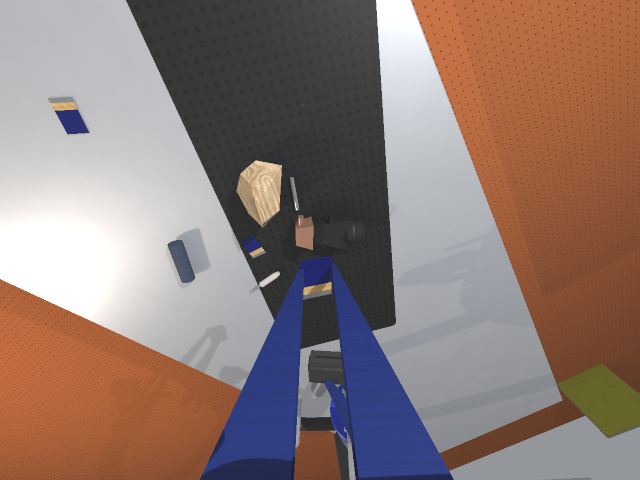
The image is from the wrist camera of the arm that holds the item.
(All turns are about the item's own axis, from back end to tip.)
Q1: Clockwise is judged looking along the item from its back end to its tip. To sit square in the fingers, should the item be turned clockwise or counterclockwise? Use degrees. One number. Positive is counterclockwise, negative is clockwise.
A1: -14
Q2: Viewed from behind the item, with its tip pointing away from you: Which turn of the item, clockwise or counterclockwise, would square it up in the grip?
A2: Clockwise
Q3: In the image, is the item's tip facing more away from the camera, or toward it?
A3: Away
